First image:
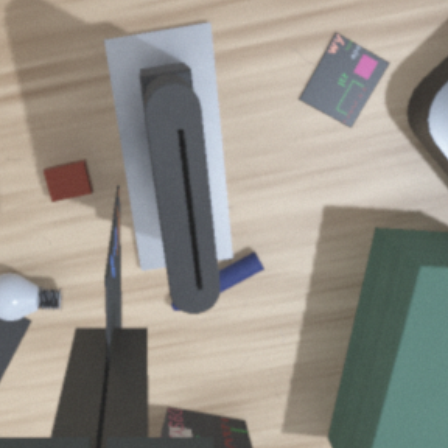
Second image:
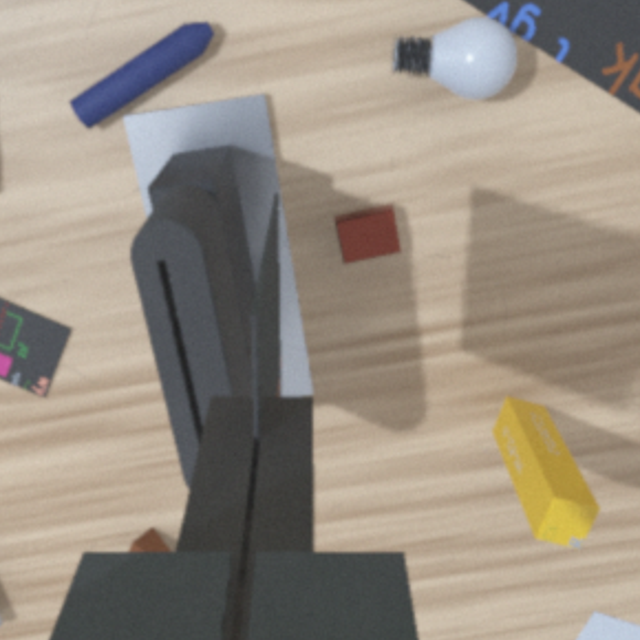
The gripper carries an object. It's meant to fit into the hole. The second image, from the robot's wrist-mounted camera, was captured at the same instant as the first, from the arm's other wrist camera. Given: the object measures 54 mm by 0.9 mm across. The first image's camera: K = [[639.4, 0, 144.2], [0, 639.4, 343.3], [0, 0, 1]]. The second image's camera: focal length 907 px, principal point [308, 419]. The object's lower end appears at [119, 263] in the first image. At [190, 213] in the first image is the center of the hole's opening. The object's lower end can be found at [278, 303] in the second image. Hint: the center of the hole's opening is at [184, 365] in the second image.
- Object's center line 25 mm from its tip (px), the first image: [117, 289]
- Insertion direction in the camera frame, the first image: [0.00, -0.44, 0.90]
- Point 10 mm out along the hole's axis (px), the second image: [179, 381]
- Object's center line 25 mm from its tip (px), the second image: [274, 340]
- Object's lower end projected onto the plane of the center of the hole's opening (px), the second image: [278, 302]
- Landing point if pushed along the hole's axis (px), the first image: [120, 261]

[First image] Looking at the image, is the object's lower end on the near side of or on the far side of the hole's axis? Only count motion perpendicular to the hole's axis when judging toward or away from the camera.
Far side

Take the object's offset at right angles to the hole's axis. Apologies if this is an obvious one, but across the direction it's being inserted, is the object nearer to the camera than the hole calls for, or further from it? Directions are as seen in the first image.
further

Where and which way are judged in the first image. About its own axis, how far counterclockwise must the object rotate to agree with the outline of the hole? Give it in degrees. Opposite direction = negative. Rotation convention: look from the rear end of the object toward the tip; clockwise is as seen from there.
9

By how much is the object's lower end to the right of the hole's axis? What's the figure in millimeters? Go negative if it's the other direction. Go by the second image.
19.4

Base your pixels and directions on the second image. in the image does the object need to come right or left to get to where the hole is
left

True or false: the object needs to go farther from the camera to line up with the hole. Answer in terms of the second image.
True

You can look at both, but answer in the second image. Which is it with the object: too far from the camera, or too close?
Too close to the camera, 22.1 mm.
